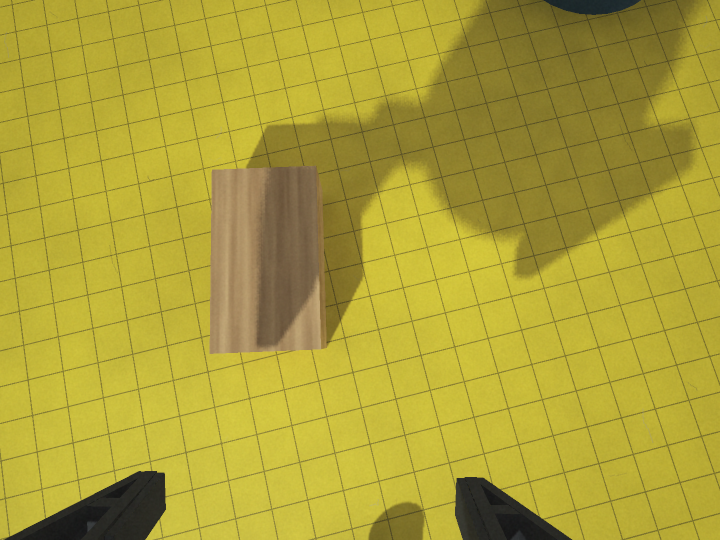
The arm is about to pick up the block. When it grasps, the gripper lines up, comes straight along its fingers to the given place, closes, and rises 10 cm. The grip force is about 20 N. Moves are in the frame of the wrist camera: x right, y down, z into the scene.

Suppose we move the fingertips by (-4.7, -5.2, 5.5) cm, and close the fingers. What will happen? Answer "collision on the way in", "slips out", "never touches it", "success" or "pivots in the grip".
collision on the way in

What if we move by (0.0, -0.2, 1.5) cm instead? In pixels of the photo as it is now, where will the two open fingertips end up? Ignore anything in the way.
(191, 453) and (442, 458)

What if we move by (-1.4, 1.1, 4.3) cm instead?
(179, 457) and (379, 461)
